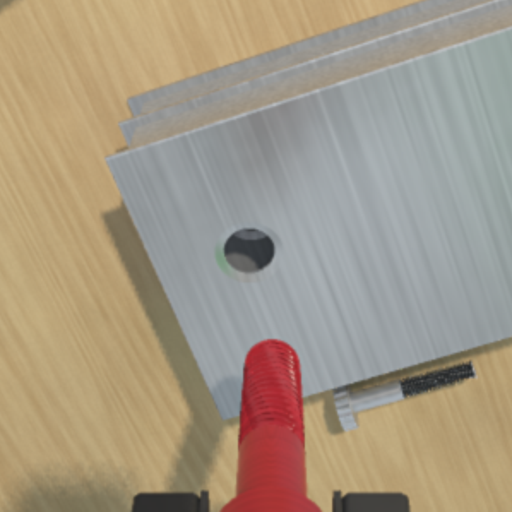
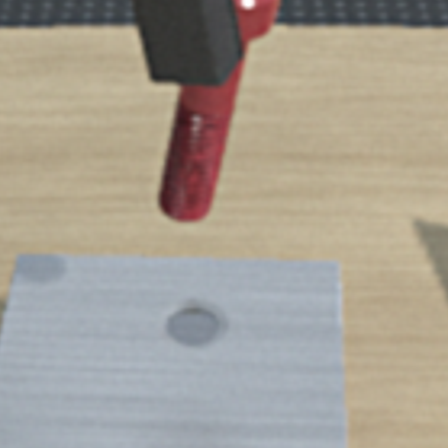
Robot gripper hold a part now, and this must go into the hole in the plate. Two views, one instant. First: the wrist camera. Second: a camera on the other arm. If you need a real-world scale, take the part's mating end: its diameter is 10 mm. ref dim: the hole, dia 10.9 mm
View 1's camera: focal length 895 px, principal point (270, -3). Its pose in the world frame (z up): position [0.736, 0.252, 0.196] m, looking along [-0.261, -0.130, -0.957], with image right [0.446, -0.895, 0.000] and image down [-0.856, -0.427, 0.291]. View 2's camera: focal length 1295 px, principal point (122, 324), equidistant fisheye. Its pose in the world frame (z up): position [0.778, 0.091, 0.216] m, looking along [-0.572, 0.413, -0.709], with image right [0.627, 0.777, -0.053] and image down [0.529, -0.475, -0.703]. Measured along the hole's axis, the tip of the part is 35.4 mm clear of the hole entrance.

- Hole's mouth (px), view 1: (249, 252)
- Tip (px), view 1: (272, 364)
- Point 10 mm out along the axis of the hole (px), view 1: (248, 281)
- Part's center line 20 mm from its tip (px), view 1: (271, 434)
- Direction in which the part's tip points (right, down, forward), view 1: [0.00, -0.11, 0.99]
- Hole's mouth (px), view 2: (192, 324)
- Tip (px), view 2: (183, 205)
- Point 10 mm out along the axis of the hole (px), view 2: (191, 288)
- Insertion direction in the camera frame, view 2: [0.05, 0.70, 0.71]
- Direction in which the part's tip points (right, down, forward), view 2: [-0.12, 0.64, 0.75]
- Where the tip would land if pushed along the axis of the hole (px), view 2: (187, 340)
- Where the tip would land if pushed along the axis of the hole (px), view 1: (271, 249)
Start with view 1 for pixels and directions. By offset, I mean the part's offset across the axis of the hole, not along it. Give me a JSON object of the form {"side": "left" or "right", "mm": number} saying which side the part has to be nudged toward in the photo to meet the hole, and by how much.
{"side": "left", "mm": 4.7}
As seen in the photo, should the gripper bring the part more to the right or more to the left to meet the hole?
It should bring it more to the left.
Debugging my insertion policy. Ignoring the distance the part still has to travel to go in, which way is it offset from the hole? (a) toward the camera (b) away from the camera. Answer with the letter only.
a
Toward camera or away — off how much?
1.0 mm toward the camera.
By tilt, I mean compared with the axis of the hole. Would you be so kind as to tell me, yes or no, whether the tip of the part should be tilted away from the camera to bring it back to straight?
No
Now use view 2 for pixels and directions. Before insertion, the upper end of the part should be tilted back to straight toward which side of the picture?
Left
